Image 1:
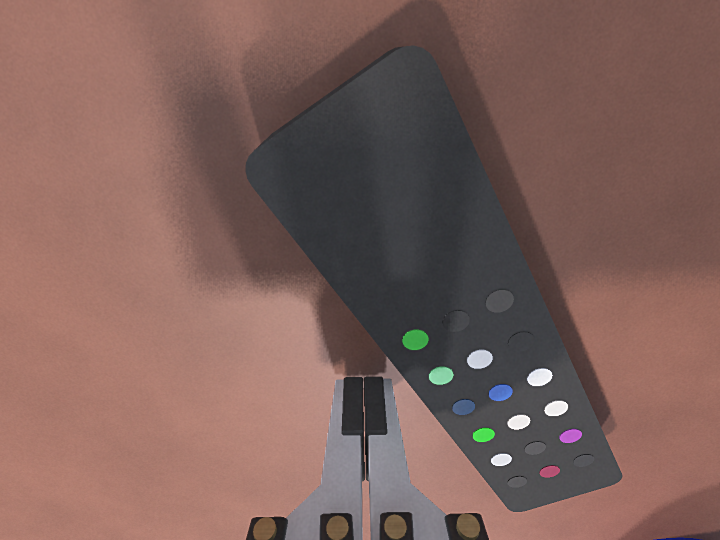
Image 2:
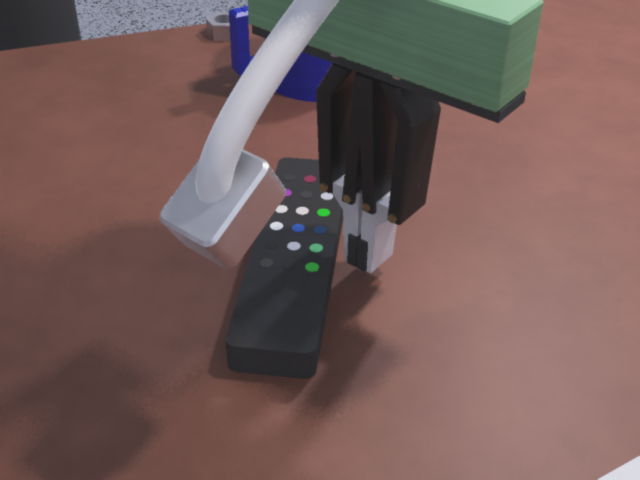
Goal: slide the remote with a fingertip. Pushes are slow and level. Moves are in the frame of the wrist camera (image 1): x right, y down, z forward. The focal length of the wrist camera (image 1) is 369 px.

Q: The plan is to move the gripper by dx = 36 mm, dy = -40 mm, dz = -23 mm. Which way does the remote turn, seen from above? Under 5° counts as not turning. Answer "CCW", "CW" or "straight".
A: CW

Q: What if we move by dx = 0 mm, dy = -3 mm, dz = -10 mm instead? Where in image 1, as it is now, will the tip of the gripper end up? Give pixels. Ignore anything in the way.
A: (364, 402)

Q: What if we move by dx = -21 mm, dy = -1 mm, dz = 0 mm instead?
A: (299, 397)
